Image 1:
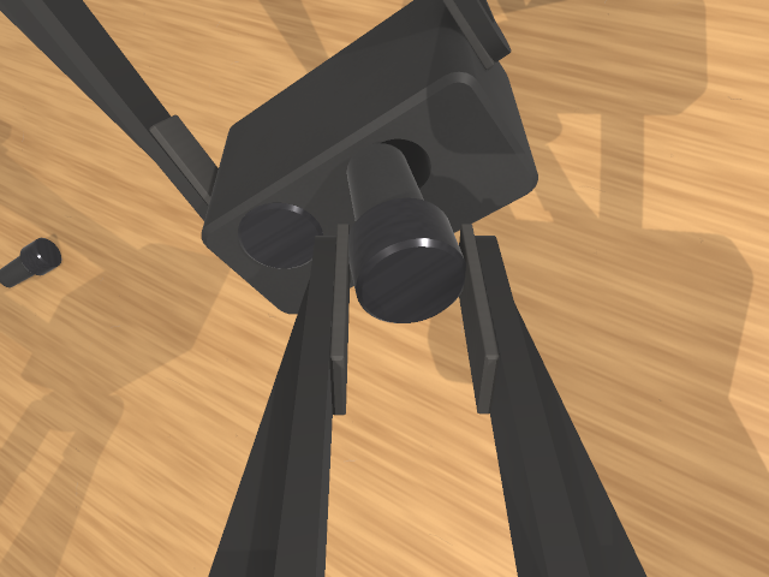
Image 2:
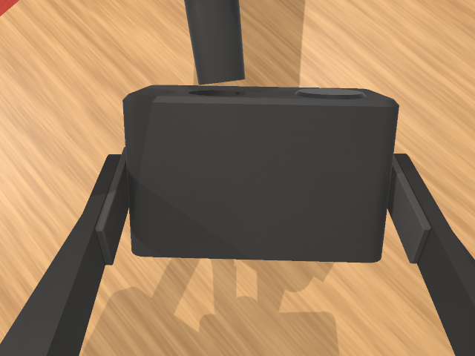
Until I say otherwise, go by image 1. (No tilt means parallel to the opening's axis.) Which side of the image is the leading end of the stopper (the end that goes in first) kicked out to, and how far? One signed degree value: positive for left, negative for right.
9°

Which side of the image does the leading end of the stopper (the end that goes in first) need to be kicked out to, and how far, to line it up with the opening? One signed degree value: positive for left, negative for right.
-9°

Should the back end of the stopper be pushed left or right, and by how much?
Left, 9°

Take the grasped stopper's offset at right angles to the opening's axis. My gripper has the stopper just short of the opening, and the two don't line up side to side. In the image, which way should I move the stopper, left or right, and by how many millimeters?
Right, 5 mm

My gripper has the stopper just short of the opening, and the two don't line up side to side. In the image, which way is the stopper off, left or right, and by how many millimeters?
Left, 5 mm

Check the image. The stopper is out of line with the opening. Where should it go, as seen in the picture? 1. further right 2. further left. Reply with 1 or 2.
1

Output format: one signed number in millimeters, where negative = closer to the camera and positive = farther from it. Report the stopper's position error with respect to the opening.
-2
